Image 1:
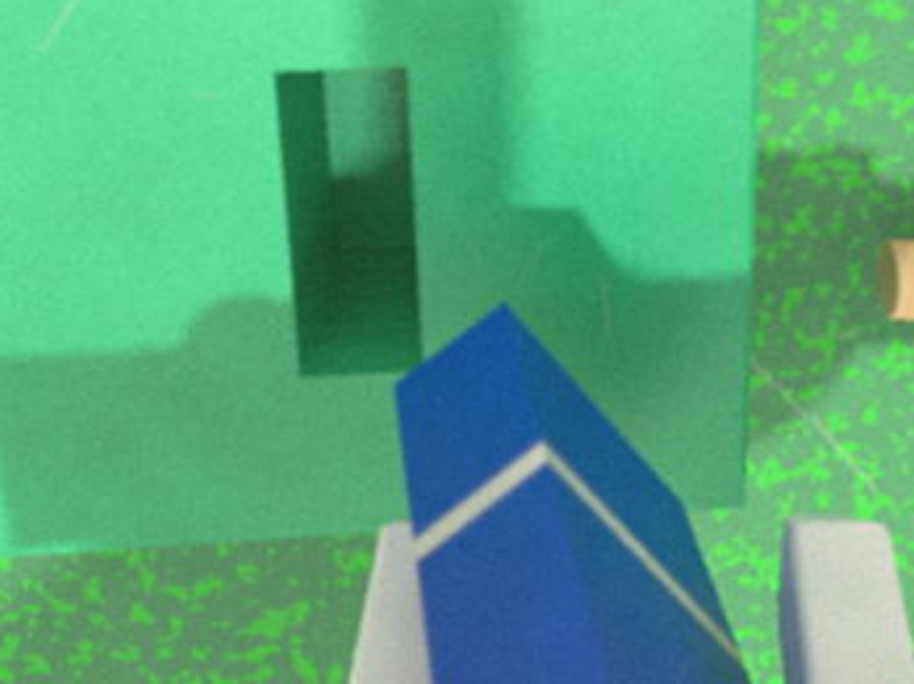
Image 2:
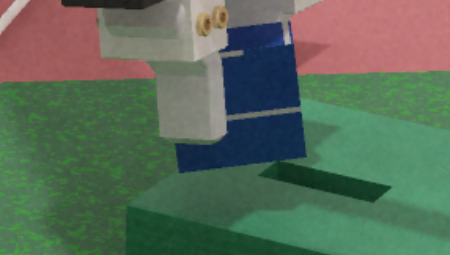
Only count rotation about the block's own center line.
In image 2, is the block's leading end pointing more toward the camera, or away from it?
Away
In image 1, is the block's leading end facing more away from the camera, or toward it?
Away
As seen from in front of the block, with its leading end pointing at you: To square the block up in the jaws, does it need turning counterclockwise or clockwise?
Counterclockwise
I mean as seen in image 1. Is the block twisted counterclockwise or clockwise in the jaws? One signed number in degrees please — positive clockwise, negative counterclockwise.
-30
